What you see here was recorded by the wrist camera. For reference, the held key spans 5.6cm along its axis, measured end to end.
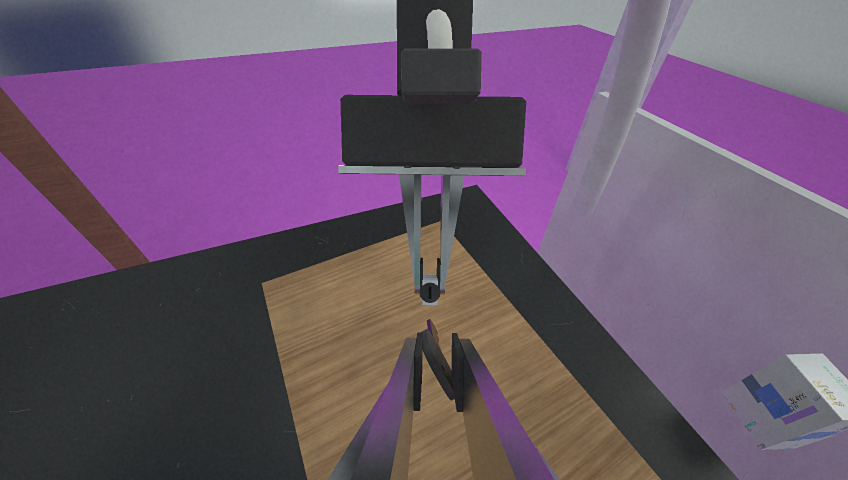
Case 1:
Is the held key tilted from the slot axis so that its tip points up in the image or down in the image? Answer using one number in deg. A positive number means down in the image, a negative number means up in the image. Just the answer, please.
-3
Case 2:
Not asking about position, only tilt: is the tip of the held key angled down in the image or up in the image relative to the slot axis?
Up
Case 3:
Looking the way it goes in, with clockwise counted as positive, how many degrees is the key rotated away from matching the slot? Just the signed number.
-30
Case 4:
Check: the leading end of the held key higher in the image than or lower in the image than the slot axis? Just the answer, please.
Lower
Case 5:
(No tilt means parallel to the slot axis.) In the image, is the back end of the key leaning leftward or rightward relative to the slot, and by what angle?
Rightward, 2°
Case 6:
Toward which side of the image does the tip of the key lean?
Left
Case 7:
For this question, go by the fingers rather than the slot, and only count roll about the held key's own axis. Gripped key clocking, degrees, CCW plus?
+30°
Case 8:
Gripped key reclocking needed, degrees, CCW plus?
-30°
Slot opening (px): x=430, y=292
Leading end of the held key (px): x=432, y=325
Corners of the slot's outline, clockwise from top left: x=428, y=286, x=431, y=286, x=431, y=299, x=428, y=299
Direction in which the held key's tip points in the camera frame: [-0.03, -0.07, 1.00]
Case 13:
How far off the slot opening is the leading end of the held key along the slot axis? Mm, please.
Can't tell exactly when looking along the axis: roughly 61 to 86 mm. A side view would help.
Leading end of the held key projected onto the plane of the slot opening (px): x=430, y=298
